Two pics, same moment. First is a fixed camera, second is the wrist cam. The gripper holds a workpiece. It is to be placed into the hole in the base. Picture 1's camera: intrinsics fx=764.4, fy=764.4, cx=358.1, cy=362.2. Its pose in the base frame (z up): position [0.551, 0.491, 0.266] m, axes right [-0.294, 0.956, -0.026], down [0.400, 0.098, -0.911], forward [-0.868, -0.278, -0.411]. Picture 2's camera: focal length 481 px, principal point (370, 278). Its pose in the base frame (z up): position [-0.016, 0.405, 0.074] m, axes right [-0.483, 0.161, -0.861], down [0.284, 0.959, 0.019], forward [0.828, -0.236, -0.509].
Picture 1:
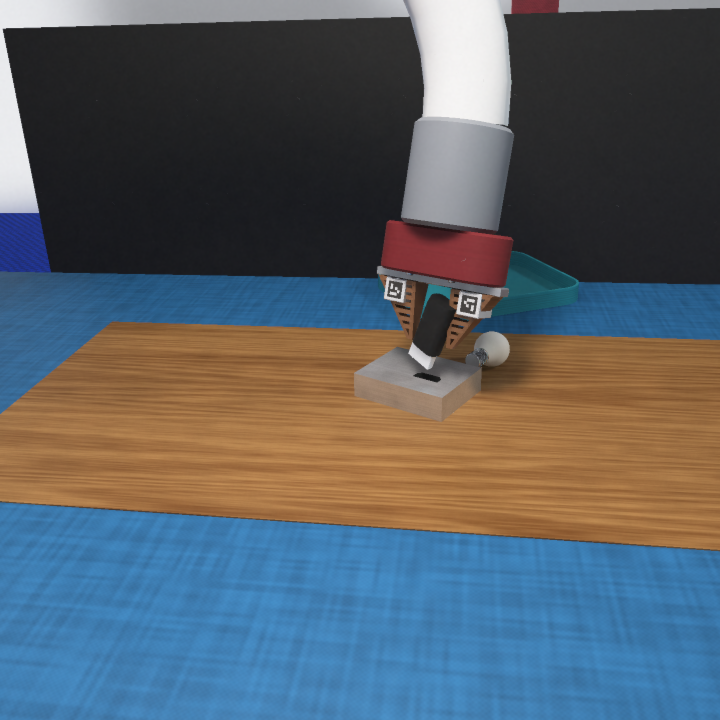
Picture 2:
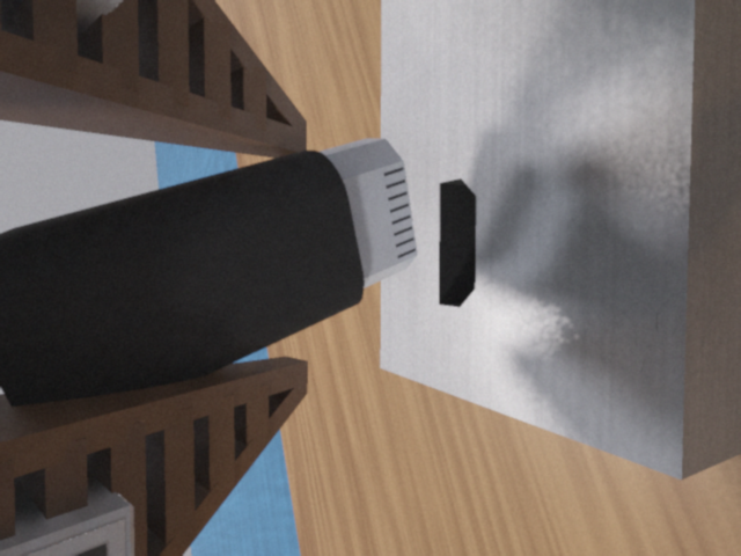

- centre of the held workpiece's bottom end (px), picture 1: (421, 360)
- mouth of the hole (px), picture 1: (427, 377)
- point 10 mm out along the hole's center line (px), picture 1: (428, 364)
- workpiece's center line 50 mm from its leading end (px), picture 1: (442, 304)
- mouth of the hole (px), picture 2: (456, 243)
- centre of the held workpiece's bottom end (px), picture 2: (394, 206)
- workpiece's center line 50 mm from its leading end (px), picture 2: (28, 340)
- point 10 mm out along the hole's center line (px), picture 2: (408, 242)
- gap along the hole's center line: 12.4 mm
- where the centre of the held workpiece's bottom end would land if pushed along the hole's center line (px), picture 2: (455, 210)
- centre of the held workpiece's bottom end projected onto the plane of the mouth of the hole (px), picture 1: (421, 375)
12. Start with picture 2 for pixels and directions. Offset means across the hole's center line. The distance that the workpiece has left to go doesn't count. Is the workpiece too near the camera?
No
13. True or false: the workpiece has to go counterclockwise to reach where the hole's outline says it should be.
True.
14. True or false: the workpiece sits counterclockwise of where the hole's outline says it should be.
False.
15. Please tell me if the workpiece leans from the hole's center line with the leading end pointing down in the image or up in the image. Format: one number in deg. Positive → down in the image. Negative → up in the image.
-20
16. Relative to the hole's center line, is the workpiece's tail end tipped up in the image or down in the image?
down
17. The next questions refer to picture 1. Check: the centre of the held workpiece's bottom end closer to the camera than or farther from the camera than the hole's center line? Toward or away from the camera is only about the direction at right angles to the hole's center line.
farther
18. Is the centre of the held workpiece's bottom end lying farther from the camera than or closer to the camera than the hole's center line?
farther
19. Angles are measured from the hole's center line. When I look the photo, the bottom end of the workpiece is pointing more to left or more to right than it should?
left
